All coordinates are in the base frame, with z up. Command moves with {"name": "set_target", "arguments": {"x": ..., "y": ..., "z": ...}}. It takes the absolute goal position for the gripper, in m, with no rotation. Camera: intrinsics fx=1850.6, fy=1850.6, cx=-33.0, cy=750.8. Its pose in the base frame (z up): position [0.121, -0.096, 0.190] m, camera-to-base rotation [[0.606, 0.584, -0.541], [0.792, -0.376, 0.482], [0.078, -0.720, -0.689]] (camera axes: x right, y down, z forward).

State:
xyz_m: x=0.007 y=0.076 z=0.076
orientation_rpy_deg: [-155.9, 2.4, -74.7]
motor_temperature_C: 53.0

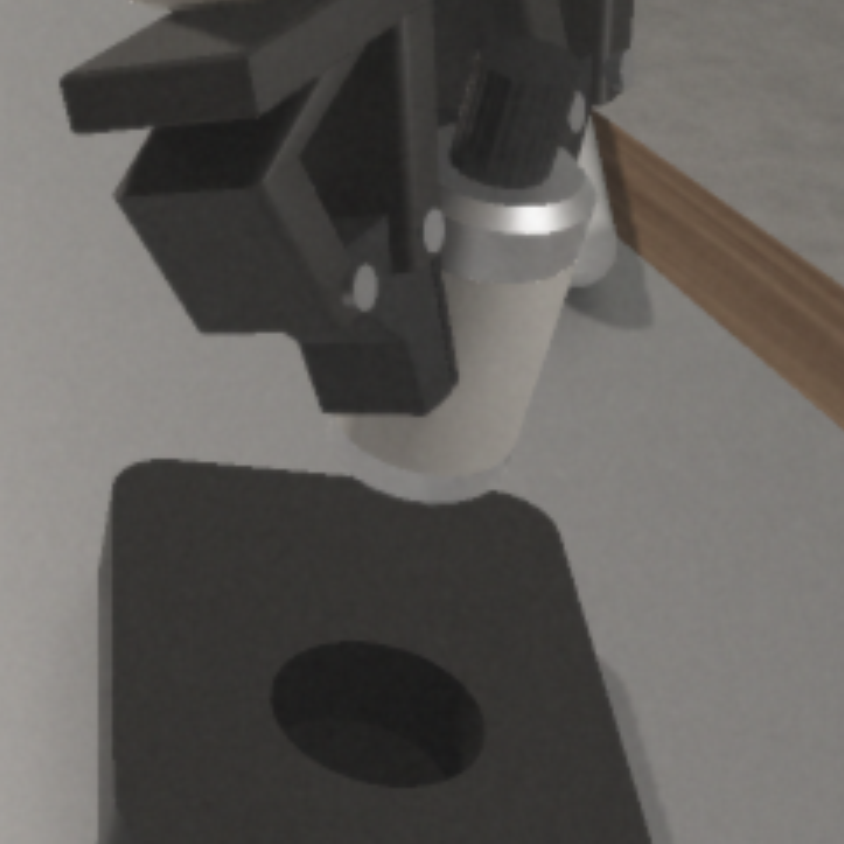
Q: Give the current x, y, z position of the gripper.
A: x=0.007 y=0.076 z=0.076
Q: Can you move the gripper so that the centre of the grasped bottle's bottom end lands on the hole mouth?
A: {"name": "set_target", "arguments": {"x": 0.011, "y": 0.079, "z": 0.034}}
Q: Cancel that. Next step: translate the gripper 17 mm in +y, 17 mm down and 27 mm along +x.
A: {"name": "set_target", "arguments": {"x": 0.034, "y": 0.093, "z": 0.059}}
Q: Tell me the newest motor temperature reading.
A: 53.0 C
